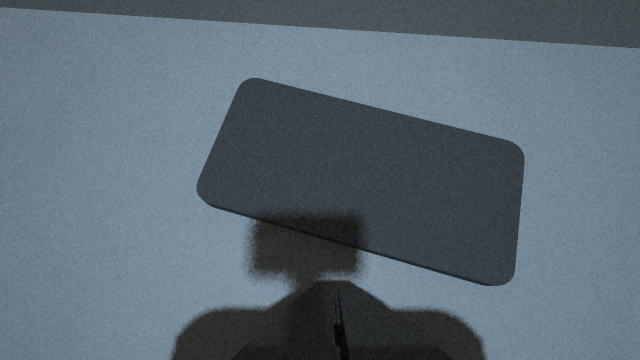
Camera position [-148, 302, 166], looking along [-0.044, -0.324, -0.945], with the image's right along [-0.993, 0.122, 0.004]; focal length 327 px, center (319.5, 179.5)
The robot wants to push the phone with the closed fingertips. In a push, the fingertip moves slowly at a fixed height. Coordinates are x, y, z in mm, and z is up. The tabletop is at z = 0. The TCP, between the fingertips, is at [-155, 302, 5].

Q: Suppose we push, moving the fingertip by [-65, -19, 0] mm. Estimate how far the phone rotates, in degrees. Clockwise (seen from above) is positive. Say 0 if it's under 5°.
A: -15

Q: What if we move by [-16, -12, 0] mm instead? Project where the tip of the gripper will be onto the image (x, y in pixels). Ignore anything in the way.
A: [361, 261]

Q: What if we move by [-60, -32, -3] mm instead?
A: [439, 211]
